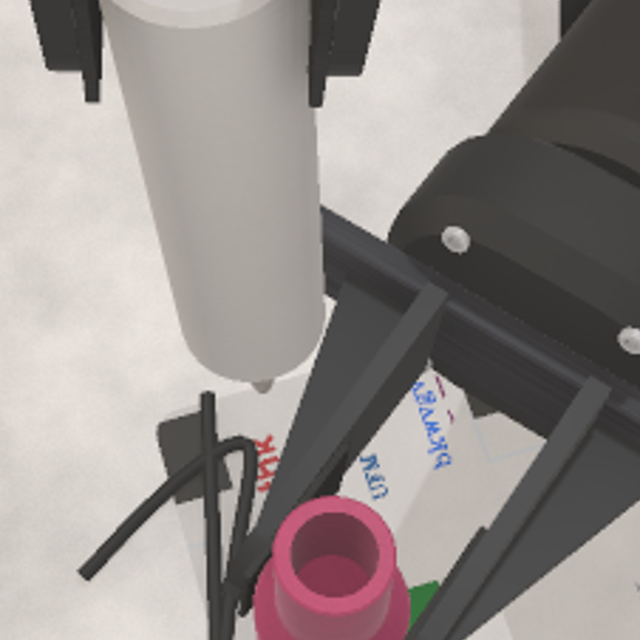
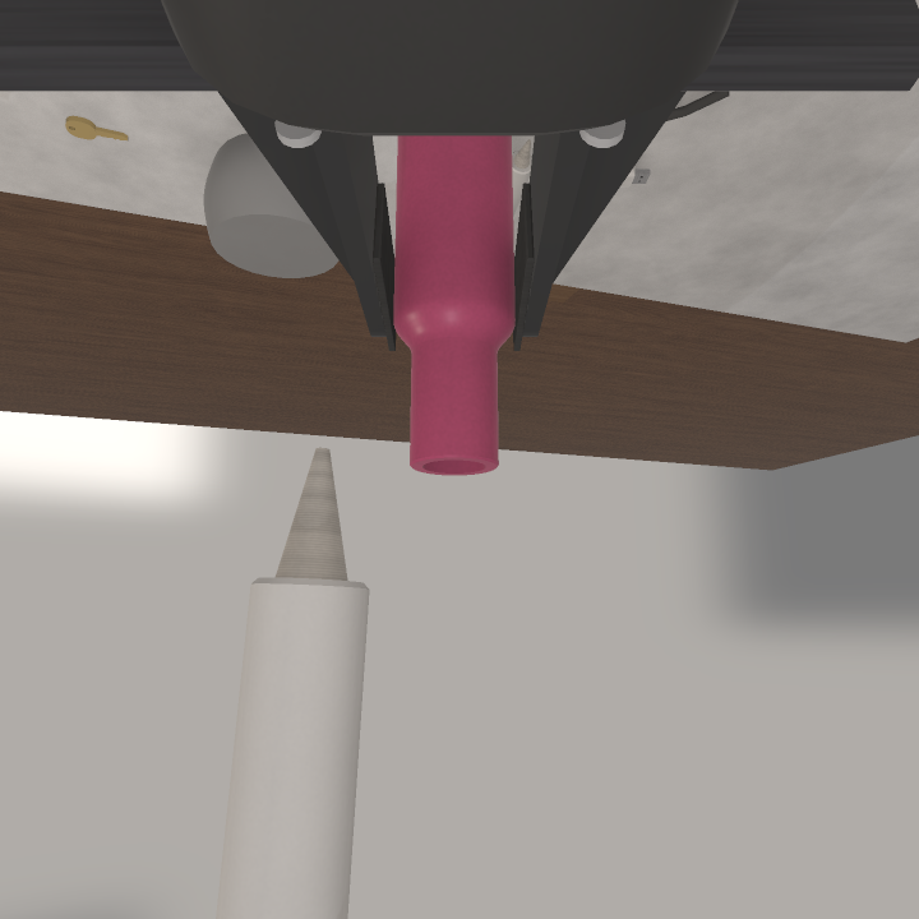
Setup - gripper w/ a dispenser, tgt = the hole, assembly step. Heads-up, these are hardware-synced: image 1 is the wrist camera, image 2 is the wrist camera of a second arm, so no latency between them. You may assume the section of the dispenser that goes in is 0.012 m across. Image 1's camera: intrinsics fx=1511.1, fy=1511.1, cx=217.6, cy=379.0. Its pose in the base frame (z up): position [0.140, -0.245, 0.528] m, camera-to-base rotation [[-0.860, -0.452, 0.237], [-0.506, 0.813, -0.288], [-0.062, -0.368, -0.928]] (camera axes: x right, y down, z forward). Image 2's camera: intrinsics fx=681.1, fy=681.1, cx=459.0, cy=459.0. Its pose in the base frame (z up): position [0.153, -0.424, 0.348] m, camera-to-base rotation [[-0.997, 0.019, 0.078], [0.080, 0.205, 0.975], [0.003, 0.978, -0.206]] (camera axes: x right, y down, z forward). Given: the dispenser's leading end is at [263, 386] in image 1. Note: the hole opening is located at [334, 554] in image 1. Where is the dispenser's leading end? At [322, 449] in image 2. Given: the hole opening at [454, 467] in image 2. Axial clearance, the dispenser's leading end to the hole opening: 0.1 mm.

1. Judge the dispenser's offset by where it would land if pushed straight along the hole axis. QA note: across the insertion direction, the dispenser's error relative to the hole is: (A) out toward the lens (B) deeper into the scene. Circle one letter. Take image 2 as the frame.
A
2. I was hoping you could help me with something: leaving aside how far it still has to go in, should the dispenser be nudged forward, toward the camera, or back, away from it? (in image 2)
back
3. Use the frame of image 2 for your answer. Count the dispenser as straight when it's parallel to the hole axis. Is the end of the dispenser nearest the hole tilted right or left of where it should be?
right
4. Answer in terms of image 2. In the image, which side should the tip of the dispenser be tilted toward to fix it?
Left
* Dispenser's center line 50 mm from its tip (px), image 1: [237, 215]
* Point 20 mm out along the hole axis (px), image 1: [336, 511]
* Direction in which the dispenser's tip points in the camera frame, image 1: [0.09, 0.40, 0.91]
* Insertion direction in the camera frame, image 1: [0.06, 0.38, 0.92]
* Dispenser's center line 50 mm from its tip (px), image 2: [296, 758]
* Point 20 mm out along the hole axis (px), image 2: [454, 570]
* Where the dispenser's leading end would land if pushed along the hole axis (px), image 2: [322, 448]
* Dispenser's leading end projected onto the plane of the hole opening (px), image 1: [263, 386]
